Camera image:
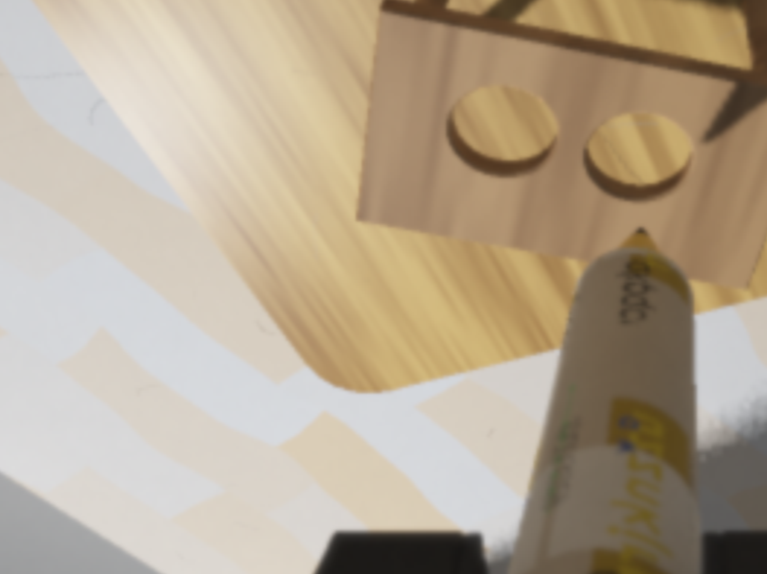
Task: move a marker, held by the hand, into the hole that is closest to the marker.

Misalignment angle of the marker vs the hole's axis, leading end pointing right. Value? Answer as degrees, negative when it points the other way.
2

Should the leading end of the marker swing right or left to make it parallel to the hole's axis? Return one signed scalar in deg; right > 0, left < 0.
-2
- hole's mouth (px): (639, 158)
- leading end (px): (641, 232)

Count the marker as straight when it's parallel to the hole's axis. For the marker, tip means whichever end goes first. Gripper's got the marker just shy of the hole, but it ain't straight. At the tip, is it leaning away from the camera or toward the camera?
Away

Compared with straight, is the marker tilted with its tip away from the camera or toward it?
It's tilted with its tip away from the camera.
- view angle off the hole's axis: 37 deg

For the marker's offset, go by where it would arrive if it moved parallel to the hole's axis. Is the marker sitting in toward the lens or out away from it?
out

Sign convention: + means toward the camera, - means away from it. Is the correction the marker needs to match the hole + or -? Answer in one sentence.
The correction is +.
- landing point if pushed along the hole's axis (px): (642, 187)
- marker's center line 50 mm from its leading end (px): (622, 412)
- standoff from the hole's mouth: 10.5 mm
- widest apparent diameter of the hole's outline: 106 px
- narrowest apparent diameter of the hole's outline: 84 px
